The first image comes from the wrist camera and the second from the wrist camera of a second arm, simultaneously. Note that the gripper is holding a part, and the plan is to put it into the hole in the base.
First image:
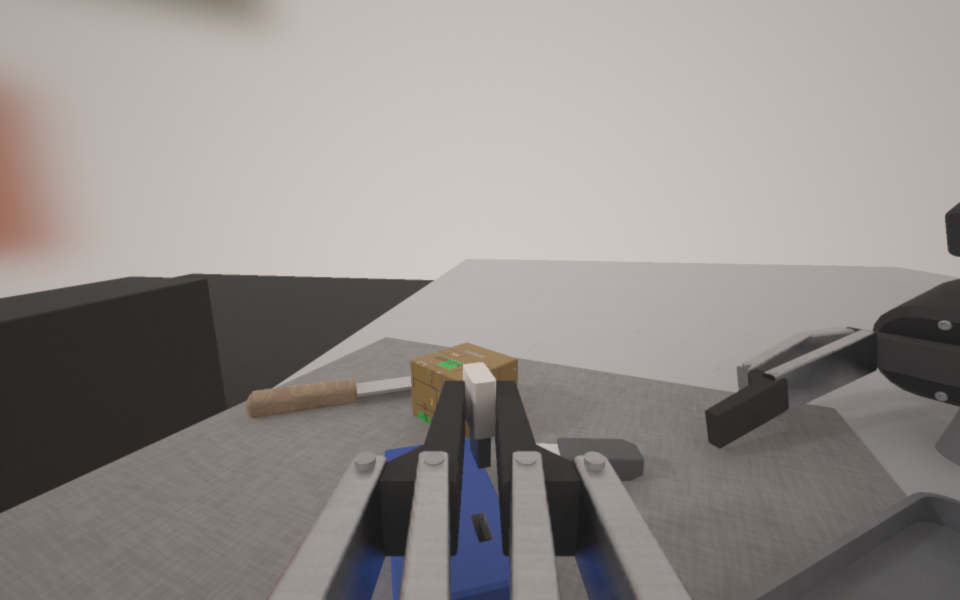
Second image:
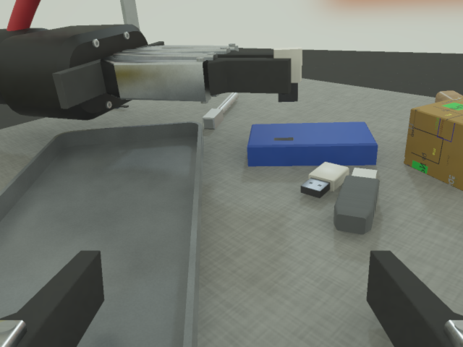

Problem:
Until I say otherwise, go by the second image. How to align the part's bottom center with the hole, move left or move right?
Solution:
left

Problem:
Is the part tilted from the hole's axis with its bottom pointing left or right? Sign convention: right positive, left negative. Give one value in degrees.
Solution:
0

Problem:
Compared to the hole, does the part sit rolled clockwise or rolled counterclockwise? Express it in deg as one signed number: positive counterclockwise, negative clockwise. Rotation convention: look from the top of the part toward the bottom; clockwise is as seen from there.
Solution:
0

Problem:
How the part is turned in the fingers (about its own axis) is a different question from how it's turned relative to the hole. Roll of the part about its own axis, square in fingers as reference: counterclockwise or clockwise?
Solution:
counterclockwise
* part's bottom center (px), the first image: (480, 457)
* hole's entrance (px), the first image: (481, 526)
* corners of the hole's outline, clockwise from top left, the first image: (470, 515), (484, 512), (494, 539), (478, 542)
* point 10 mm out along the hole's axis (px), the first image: (481, 502)
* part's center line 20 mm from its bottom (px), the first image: (479, 404)
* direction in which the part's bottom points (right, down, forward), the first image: [0.02, 0.97, 0.23]
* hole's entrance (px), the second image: (283, 139)
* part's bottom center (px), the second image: (287, 101)
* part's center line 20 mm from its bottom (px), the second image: (287, 68)
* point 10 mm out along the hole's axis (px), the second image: (283, 124)
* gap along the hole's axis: 25.3 mm
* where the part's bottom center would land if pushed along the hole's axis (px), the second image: (288, 139)
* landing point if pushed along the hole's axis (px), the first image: (480, 520)
